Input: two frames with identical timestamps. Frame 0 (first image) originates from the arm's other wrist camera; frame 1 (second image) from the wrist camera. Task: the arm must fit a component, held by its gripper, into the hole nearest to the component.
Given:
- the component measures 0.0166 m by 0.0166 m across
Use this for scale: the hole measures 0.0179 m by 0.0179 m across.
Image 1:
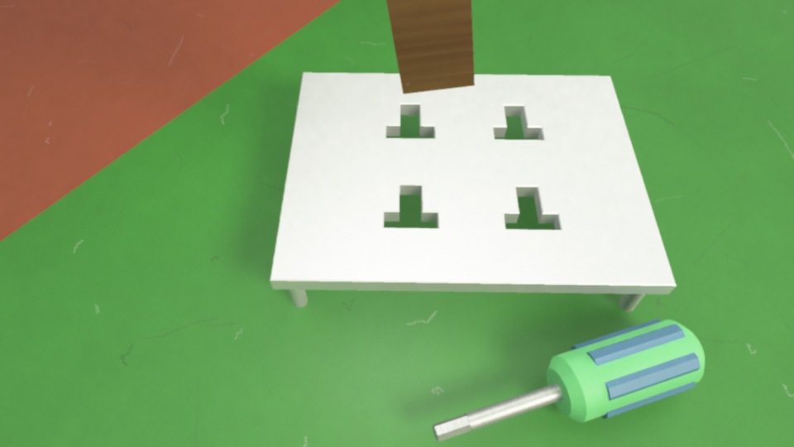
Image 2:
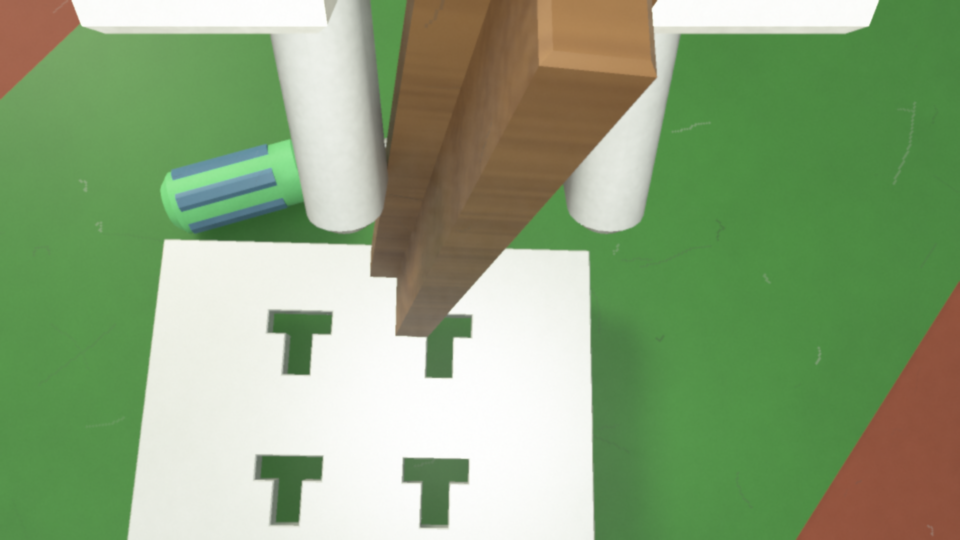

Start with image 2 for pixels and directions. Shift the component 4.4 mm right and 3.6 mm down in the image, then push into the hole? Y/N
No. Tilt the component's upper end 9 degrees left, pivoting on its bottom. Then make that move, and push it straight in.
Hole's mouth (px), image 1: (410, 205)
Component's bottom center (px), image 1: (436, 67)
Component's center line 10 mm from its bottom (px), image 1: (433, 33)
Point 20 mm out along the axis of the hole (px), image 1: (412, 165)
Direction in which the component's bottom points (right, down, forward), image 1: [0.15, 0.55, 0.82]
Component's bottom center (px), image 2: (411, 294)
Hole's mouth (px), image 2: (439, 345)
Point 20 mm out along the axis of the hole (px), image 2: (438, 337)
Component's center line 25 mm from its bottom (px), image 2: (426, 265)
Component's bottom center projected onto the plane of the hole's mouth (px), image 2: (424, 333)
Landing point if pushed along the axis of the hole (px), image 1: (424, 214)
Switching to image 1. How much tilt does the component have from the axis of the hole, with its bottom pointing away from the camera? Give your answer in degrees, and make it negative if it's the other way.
+2
